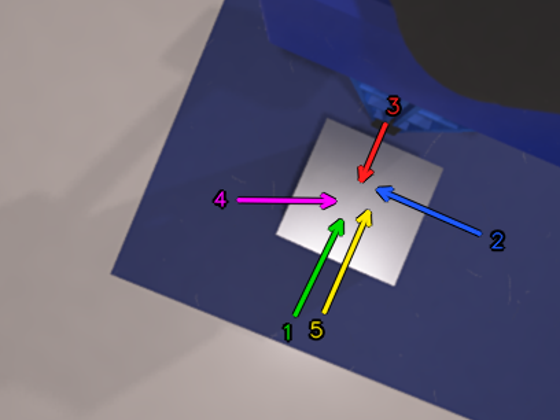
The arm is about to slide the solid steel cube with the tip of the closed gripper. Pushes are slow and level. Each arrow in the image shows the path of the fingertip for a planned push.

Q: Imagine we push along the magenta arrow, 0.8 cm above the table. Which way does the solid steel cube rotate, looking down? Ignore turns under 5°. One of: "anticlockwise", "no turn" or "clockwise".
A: no turn
